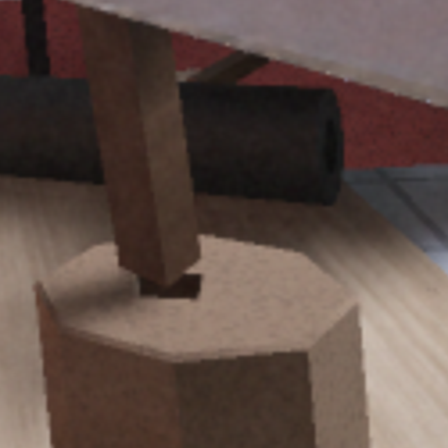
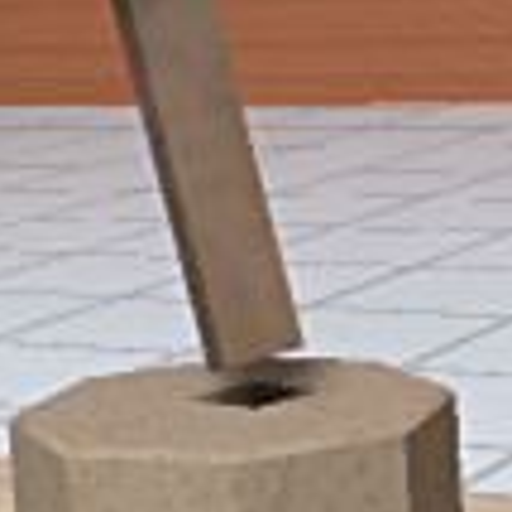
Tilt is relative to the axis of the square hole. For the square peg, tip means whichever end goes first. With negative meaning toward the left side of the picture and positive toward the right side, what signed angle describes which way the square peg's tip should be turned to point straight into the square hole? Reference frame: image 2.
-11°

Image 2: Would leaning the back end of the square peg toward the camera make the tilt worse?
No

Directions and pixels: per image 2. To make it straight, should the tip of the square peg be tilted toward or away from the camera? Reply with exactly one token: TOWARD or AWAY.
AWAY
